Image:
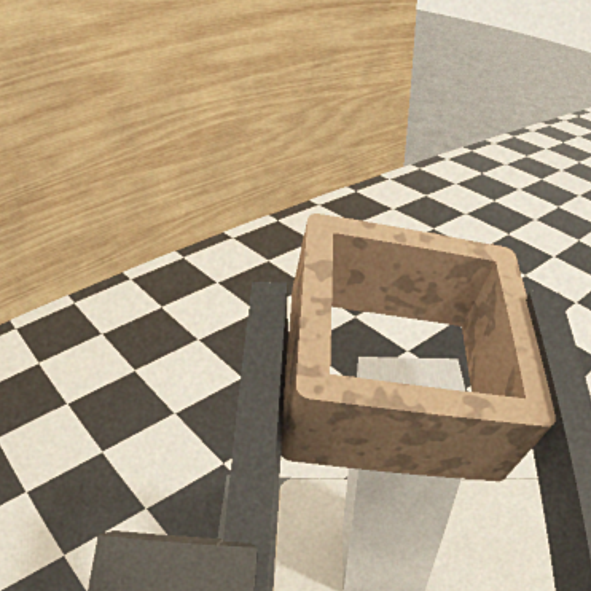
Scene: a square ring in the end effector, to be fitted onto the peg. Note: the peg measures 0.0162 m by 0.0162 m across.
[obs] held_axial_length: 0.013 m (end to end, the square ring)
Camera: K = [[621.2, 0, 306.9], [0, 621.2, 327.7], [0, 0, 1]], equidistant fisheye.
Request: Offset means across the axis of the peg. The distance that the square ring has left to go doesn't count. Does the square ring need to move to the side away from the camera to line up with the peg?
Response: Yes
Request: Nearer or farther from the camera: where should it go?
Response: farther
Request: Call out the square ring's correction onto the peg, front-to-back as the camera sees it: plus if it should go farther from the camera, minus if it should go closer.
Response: +11 mm
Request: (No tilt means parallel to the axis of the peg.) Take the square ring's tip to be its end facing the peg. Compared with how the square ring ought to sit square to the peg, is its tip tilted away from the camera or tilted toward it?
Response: Away from the camera
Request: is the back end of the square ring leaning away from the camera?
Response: no
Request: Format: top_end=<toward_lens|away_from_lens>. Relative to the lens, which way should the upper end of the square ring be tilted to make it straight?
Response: top_end=away_from_lens
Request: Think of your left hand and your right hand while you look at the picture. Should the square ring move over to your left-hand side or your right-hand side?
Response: It should move over to the right-hand side.
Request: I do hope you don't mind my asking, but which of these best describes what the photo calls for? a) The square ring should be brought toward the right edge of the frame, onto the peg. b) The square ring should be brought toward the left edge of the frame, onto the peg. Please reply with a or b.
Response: a
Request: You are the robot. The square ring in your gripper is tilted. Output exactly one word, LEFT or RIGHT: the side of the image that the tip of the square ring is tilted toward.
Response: LEFT
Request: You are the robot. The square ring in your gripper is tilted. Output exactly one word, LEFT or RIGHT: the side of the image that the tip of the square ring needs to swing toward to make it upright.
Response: RIGHT
